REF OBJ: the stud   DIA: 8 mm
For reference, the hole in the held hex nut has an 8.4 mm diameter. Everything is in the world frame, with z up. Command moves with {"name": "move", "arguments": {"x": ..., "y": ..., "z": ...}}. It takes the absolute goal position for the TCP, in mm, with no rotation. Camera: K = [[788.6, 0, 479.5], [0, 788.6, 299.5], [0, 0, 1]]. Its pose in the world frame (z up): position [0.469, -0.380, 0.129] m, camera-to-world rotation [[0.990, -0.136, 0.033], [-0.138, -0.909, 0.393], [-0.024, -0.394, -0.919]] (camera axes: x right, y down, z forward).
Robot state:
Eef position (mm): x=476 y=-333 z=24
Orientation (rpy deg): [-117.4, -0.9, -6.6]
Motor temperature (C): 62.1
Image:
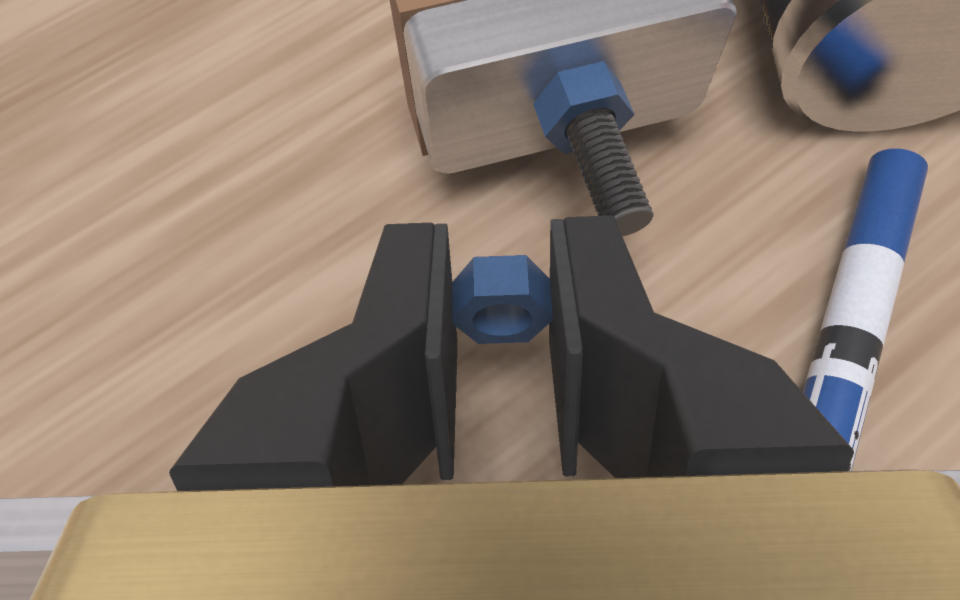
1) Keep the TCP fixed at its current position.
{"name": "move", "arguments": {"x": 476, "y": -333, "z": 24}}

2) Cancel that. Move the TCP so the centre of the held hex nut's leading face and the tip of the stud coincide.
{"name": "move", "arguments": {"x": 496, "y": -327, "z": 25}}

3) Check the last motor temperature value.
62.1 C
